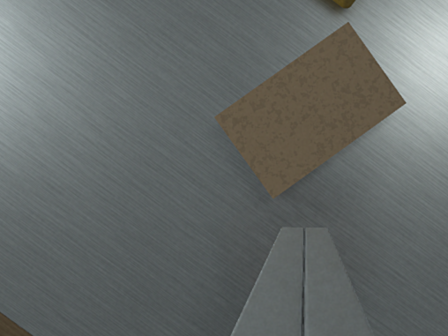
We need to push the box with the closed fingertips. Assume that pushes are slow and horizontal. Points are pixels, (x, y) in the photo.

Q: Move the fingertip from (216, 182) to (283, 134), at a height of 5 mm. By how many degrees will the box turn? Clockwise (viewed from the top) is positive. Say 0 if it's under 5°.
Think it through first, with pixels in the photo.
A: In the photo, it goes mostly right.
The center of mass is at (310, 112).
The push's line passes through the center of mass.
Pushing right, through the center of mass, slides it with almost no turn.
Answer: 0
